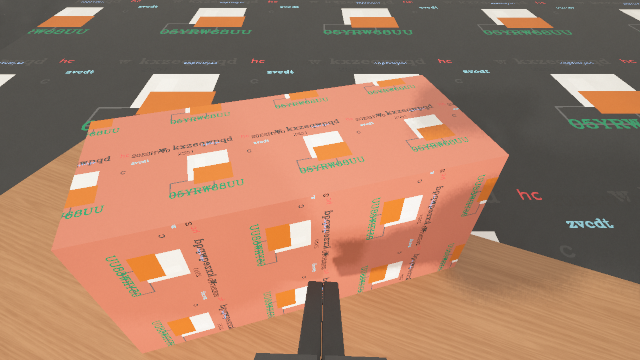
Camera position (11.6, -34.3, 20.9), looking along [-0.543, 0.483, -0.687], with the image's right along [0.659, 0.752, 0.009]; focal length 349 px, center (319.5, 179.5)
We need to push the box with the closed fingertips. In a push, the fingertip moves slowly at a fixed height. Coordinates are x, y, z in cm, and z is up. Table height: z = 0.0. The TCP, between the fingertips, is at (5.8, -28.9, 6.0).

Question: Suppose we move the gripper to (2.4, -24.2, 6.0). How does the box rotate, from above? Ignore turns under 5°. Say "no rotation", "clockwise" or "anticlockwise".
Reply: anticlockwise

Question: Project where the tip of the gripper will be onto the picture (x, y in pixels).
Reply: (343, 206)

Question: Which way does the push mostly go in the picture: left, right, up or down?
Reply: up

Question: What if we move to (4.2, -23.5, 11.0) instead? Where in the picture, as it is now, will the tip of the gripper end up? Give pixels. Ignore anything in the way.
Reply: (387, 147)

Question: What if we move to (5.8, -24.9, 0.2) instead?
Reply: (367, 304)

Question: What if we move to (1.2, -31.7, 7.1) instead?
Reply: (212, 253)

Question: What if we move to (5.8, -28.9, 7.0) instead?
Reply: (323, 286)
